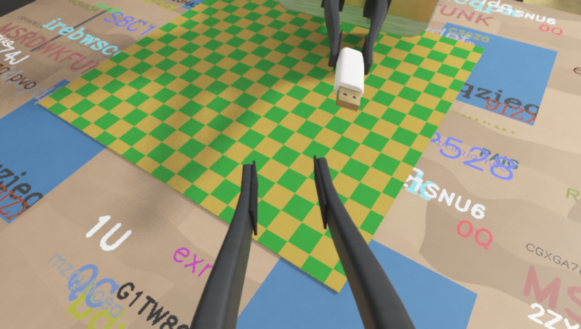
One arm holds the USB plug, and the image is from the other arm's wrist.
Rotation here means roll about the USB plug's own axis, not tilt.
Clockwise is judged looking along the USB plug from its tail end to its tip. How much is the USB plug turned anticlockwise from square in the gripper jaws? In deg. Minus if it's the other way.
7

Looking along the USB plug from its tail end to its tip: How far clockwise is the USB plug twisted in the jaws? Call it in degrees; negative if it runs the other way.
-7

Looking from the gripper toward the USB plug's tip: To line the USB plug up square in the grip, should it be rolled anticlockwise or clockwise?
Clockwise
